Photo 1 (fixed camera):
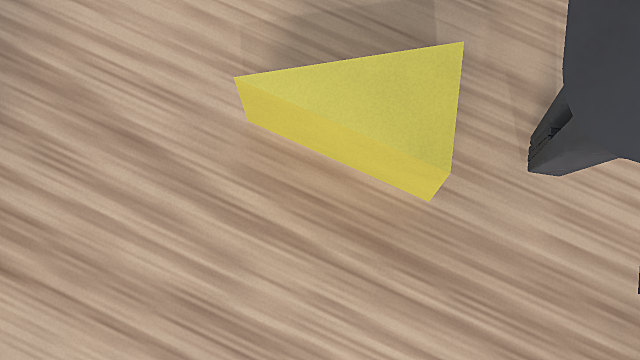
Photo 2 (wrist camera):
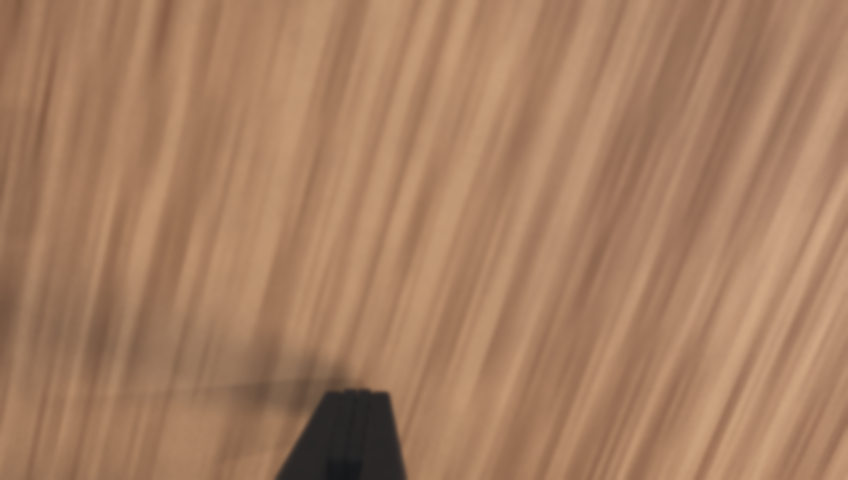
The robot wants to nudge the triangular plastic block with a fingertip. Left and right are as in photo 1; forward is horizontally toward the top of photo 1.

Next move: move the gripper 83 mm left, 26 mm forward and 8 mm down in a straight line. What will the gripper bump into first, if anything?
The triangular plastic block
